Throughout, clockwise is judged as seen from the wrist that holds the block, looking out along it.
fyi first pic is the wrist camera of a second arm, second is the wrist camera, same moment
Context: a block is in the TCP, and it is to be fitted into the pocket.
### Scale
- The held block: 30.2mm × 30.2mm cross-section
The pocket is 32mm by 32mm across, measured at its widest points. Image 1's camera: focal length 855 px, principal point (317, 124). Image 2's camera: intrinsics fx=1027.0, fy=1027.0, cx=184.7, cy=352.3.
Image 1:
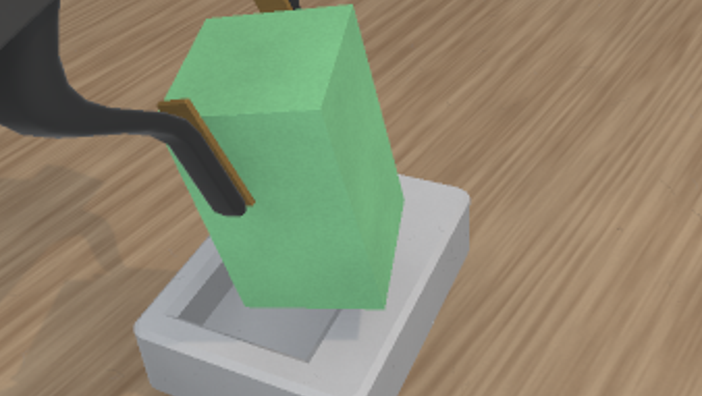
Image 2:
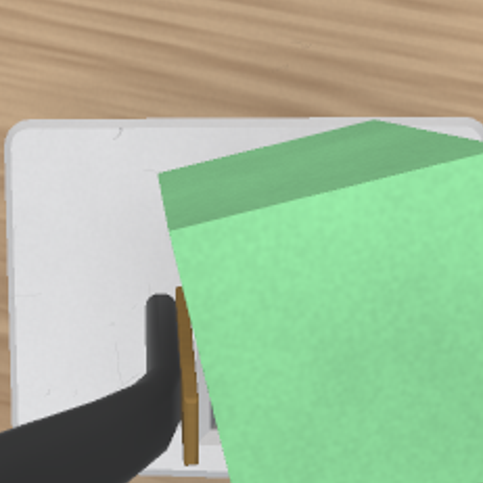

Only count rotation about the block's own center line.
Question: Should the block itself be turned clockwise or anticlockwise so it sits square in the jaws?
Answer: clockwise
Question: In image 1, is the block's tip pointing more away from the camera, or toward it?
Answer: away
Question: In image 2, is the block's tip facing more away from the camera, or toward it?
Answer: away
